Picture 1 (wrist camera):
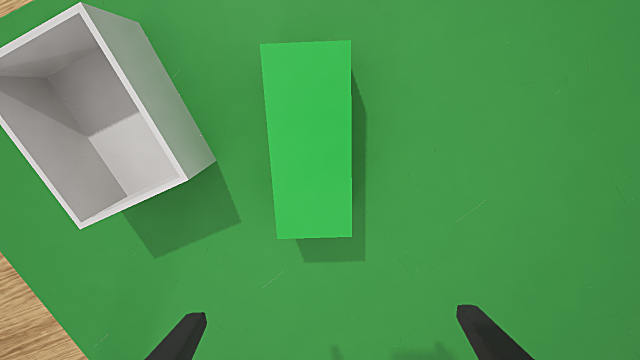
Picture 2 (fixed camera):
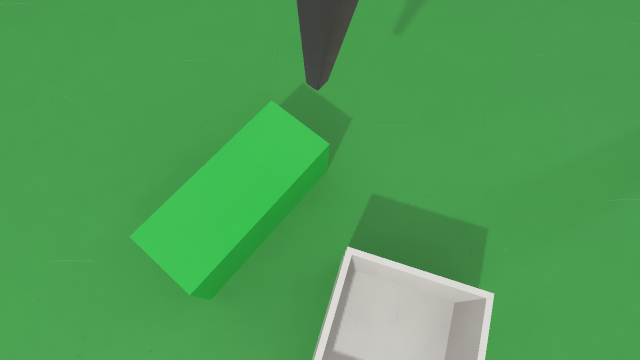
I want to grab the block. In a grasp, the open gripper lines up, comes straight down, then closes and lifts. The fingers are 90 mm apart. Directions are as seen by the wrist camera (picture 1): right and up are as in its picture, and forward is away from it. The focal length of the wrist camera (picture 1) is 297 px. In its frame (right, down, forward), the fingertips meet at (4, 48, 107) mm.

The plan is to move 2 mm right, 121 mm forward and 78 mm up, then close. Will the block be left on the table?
No.
